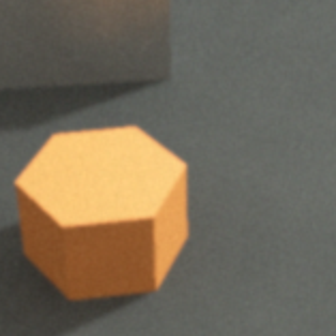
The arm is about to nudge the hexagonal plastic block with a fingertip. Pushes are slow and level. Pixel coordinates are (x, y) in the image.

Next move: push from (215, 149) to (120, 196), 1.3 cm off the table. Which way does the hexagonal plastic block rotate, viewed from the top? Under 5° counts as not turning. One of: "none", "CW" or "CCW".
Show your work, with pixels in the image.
In the image, it goes mostly left.
The center of mass is at (103, 210). Projected to the push's height, it's at (103, 204).
The push's line passes through the center of mass.
Pushing left, through the center of mass, slides it with almost no turn.
Answer: none
